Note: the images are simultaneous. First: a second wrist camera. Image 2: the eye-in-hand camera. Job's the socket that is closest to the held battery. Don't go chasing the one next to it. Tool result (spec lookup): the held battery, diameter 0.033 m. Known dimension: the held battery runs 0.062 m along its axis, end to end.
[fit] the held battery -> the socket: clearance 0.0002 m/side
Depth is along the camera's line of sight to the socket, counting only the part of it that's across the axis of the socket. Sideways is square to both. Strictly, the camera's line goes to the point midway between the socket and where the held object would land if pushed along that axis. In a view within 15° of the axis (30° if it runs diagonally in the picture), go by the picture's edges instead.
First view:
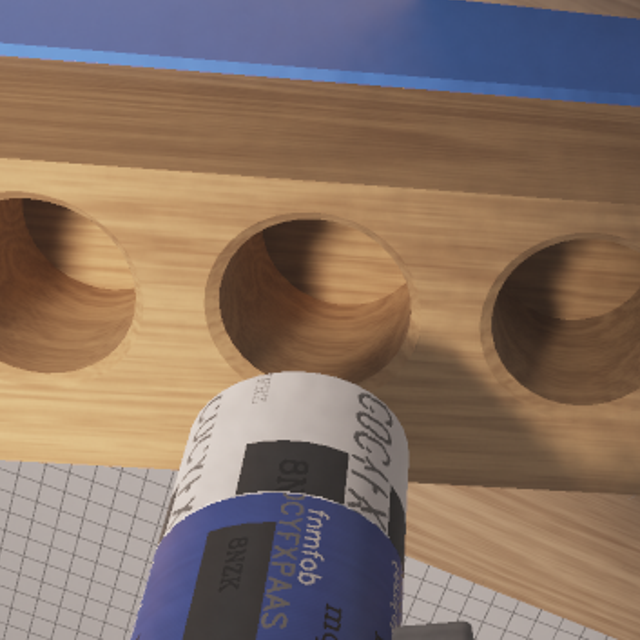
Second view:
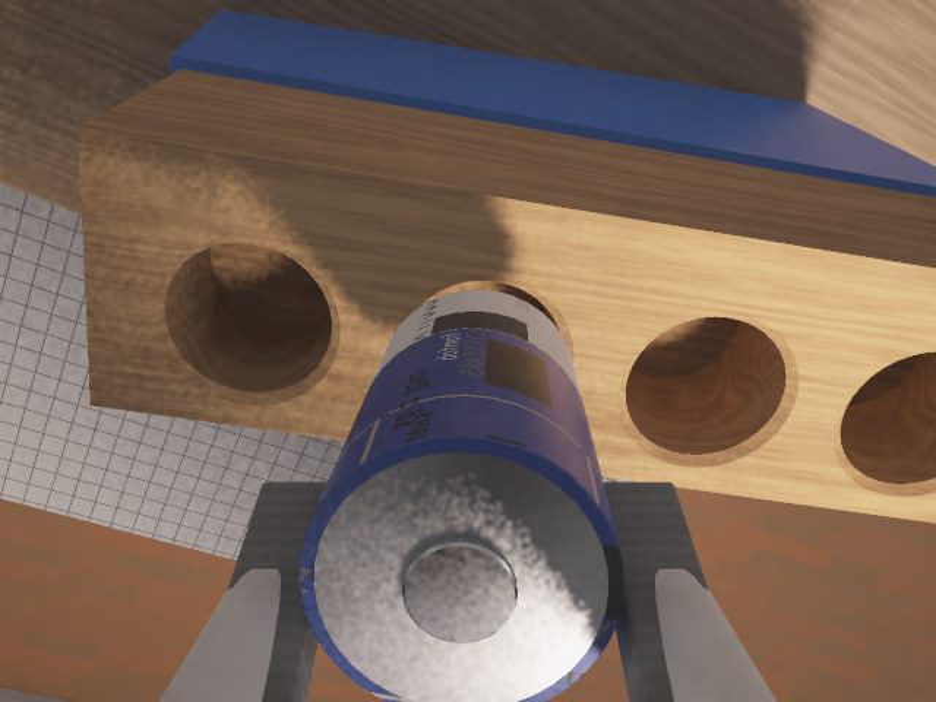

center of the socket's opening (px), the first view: [313, 312]
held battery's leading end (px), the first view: [300, 453]
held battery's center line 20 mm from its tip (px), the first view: [283, 558]
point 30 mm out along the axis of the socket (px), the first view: [277, 406]
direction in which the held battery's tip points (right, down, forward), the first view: [-0.09, -0.52, 0.85]
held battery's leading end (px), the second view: [477, 383]
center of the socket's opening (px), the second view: [481, 360]
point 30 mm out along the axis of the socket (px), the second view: [484, 443]
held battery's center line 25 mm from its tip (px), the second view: [472, 443]
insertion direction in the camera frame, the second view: [0.00, -0.47, 0.89]
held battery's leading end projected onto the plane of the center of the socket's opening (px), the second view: [476, 314]
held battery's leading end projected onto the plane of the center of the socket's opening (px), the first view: [329, 363]

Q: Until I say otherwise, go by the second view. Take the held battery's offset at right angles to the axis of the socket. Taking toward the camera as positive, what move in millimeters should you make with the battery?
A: -10.2 mm

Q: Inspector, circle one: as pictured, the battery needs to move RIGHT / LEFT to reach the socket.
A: Right

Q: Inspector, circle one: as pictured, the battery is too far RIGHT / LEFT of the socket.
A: Left

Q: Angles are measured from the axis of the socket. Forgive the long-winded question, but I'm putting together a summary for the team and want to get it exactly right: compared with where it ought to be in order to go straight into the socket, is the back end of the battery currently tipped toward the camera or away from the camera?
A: Toward

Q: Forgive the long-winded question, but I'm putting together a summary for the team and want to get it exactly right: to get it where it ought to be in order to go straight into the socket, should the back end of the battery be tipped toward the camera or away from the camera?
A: Away
